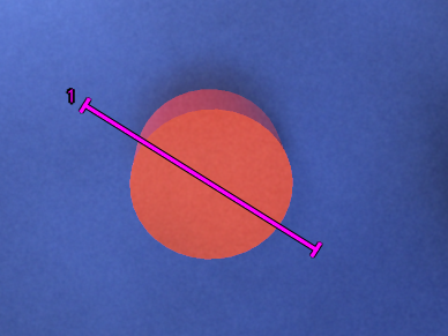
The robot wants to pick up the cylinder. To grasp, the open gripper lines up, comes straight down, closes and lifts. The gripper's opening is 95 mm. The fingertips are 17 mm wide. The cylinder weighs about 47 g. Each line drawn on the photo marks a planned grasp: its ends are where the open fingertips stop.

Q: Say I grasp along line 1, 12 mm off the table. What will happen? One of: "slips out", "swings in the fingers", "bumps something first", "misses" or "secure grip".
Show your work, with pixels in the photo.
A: Open fingertips: (85, 105) and (316, 249)
Way in: clear.
The fingers overlap it by 12 mm from their tips.
Width at the pads: 51 mm
Once gripped, the pads press on it head-on.
Weight: about 47 g
Center of mass: (209, 172), 3 mm horizontally from the middle of where it's gripped
The pads can hold that.
Answer: secure grip
